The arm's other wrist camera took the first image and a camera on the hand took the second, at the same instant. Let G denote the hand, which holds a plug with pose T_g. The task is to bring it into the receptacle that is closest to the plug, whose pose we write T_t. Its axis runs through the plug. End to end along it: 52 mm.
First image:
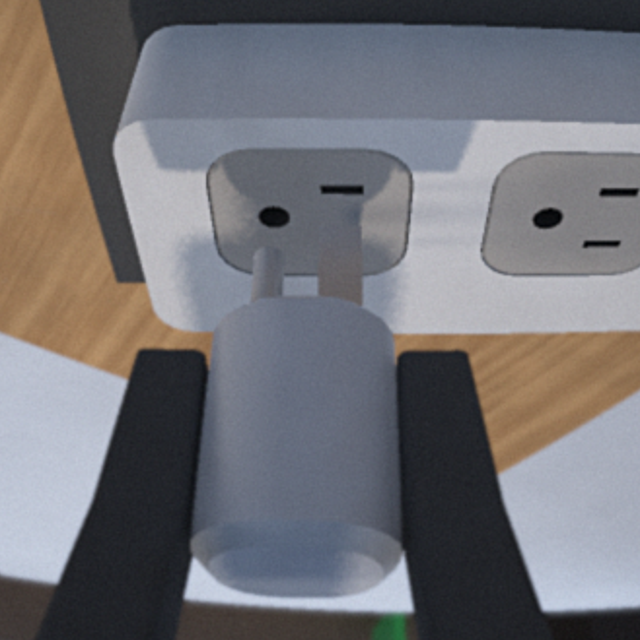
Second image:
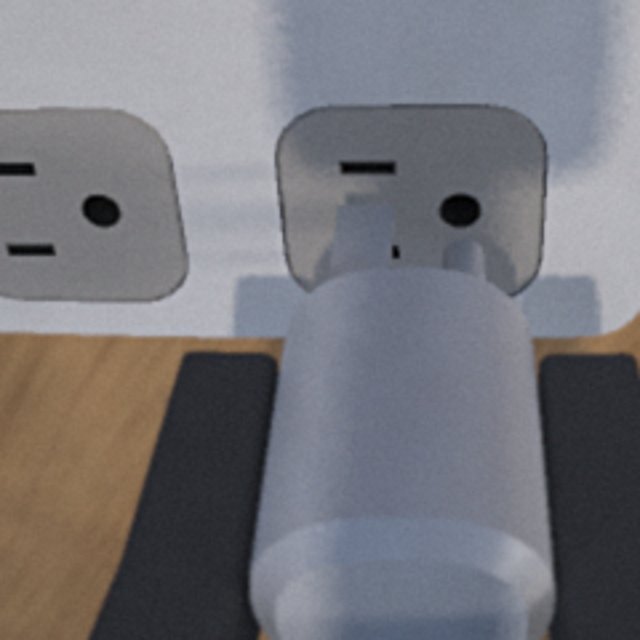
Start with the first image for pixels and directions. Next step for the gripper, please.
It's lined up and straight, so guide it straight in.
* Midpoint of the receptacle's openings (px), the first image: (310, 217)
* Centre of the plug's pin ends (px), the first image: (307, 254)
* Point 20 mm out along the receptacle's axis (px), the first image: (306, 316)
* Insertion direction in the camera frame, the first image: [0.01, -0.72, 0.69]
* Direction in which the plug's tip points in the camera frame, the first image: [0.01, -0.72, 0.69]
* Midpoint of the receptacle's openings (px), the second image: (412, 211)
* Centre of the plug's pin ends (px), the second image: (412, 252)
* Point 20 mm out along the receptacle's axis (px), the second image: (408, 319)
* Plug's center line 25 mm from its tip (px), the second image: (407, 406)
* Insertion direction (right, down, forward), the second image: [-0.01, -0.55, 0.83]
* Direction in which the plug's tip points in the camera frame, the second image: [-0.01, -0.55, 0.84]
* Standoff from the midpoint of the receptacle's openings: 8.1 mm
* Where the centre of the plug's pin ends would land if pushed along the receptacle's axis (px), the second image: (413, 211)
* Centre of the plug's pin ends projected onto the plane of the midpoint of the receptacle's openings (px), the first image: (309, 216)
